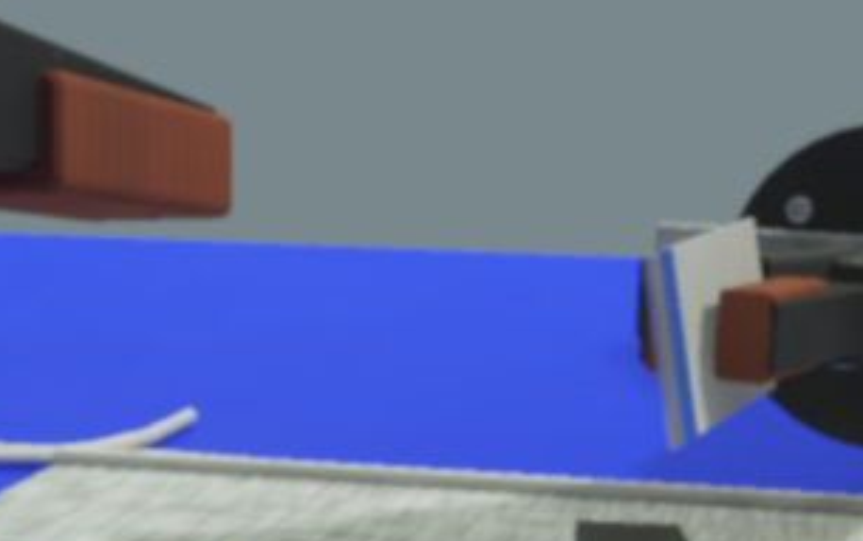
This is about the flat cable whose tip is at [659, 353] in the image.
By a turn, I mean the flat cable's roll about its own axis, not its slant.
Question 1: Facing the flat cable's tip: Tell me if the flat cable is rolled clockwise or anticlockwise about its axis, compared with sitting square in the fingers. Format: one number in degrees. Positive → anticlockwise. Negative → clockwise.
10
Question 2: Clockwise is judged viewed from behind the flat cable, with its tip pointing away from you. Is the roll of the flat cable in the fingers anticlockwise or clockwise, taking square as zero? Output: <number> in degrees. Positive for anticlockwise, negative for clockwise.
-10
